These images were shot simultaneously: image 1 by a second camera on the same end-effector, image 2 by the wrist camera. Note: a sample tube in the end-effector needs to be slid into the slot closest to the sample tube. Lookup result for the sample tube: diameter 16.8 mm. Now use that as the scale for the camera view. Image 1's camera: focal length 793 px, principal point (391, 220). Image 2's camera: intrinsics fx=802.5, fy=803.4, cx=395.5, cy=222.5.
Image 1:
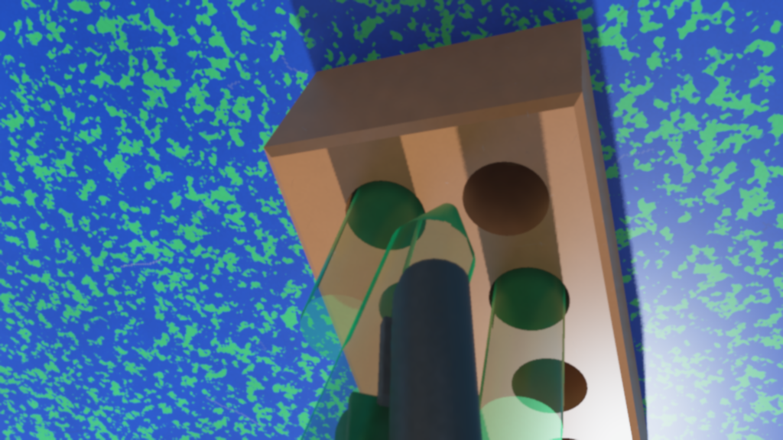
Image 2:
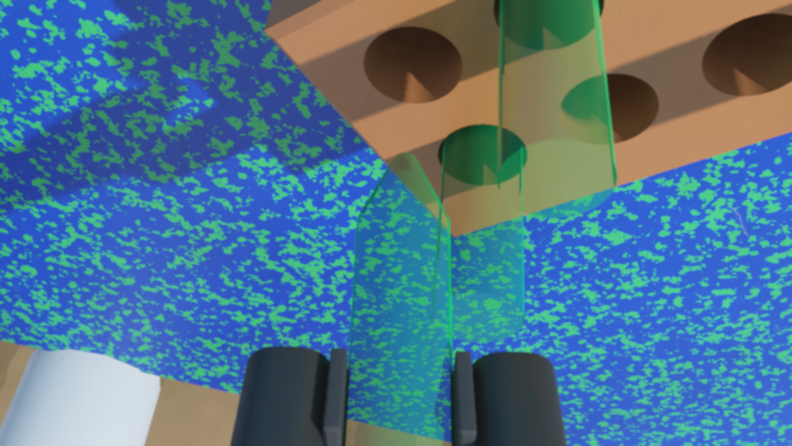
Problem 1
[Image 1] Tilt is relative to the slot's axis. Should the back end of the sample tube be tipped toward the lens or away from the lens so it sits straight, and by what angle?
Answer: Toward the lens, 3°

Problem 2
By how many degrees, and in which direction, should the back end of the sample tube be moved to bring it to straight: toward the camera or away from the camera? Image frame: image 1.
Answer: 3°, toward the camera

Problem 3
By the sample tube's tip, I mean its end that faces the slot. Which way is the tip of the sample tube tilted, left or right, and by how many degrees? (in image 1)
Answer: Right, 4 degrees

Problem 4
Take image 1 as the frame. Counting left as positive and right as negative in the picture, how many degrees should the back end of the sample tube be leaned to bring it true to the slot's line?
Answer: -4°

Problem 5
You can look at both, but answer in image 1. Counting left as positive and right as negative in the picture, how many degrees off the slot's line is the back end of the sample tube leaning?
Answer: 4°

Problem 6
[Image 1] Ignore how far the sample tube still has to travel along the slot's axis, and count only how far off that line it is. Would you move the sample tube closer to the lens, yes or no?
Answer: No

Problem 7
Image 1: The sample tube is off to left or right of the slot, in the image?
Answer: Left
